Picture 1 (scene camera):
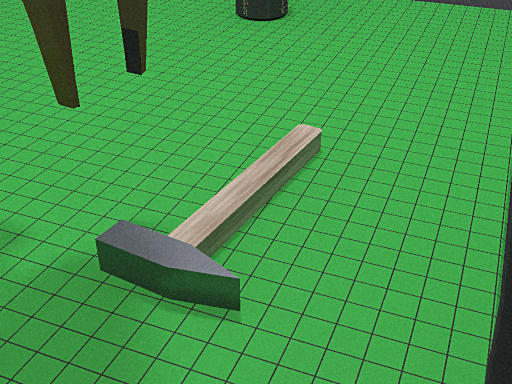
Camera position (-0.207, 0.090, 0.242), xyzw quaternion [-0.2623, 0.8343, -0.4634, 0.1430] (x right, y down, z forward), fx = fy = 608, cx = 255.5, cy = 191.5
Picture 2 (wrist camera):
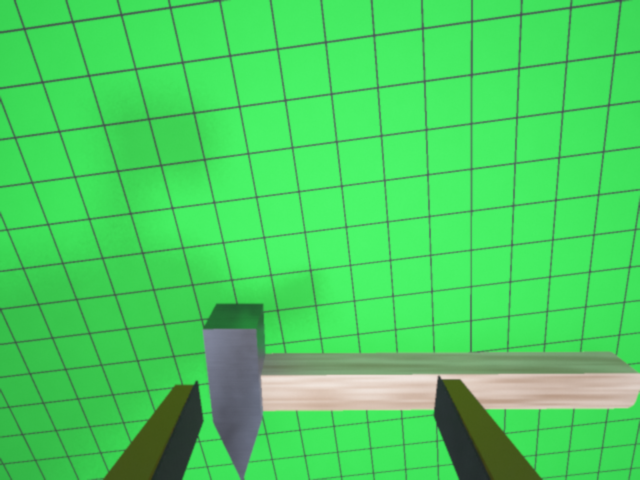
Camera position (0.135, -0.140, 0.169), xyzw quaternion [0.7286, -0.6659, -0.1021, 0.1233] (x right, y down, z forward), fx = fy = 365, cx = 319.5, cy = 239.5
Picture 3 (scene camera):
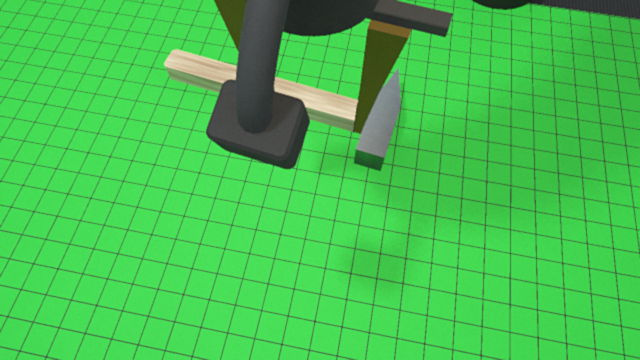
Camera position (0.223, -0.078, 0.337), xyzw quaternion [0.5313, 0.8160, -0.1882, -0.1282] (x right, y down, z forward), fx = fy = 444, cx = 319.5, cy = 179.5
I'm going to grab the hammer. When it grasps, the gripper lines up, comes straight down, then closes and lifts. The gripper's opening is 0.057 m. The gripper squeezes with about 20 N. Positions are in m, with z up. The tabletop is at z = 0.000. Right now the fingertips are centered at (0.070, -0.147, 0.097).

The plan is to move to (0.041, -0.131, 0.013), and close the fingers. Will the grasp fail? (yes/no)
yes

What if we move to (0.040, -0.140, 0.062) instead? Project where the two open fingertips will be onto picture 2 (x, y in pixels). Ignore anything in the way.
(210, 396) and (368, 392)

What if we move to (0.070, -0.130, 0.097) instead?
(132, 396) and (368, 391)

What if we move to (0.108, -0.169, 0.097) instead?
(305, 263) and (571, 258)

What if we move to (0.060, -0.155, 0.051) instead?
(260, 333) and (413, 330)

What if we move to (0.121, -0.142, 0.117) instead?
(121, 223) and (508, 217)
